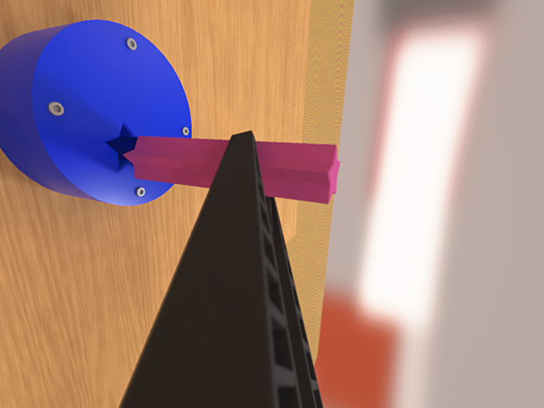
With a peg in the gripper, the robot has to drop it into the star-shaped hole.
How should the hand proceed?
Move the peg 5.2 mm toward the top of the picture and 2.9 mm to the near side. Then slide it straight in.

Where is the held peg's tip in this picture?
(141, 158)

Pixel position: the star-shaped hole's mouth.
(128, 147)

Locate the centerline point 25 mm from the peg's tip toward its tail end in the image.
(176, 161)

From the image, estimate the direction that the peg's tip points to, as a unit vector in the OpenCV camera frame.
[-0.91, -0.14, 0.39]

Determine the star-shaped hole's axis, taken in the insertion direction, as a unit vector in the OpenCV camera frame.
[-0.91, -0.14, 0.39]

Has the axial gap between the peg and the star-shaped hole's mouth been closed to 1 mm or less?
no

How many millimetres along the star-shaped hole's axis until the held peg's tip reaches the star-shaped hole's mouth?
6.6 mm

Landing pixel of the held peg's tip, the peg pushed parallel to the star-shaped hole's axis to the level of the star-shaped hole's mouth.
(133, 157)
